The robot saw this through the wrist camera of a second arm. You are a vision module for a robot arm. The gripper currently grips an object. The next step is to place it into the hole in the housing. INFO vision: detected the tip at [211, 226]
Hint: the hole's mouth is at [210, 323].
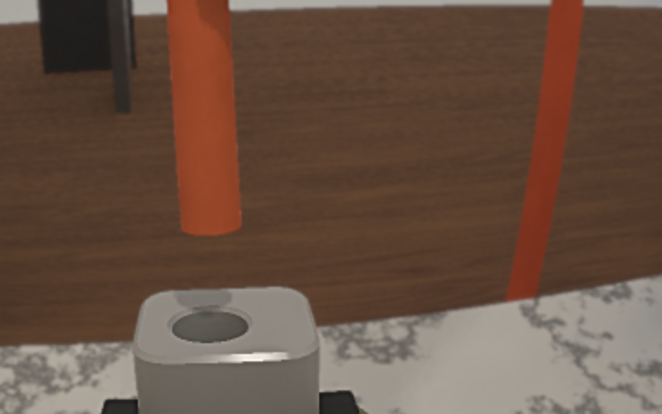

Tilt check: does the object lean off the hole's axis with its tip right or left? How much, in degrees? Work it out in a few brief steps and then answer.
Tip at [211, 226]
30 mm back along its center line: [200, 40]
If it were straight, that would be at [205, 40]
The difference has a component of 5.0 px left
At about 6.42 px/mm, that's 5.0 / 6.42 = 0.8 mm
Its rear end leans asin(0.8 / 30) = 2° that way, so its tip points right
Final answer: right, 2 degrees
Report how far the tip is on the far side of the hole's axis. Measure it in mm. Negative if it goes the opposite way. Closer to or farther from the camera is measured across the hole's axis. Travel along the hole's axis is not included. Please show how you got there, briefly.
Tip at [211, 226], hole at [210, 323]
Gap along the axis ≈ 17.0 mm
Pushed straight in, it lands at [215, 320]
Its miss has a component of 2.4 px away from the camera
Scale that way ≈ 2.55 px/mm
Offset = 2.4 / 2.55 = 0.9 mm
Final answer: +0.9
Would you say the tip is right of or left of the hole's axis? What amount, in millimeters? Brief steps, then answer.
Tip at [211, 226], hole at [210, 323]
Gap along the axis ≈ 17.0 mm
Pushed straight in, it lands at [215, 320]
Its miss has a component of 5.4 px right
Scale that way ≈ 5.89 px/mm
Offset = 5.4 / 5.89 = 0.9 mm
Final answer: right, 0.9 mm
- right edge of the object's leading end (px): [241, 224]
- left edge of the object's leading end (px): [181, 228]
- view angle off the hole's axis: 64 degrees
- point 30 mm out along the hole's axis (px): [202, 150]
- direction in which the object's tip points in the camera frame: [0.05, 0.99, 0.15]
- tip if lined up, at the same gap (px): [205, 228]
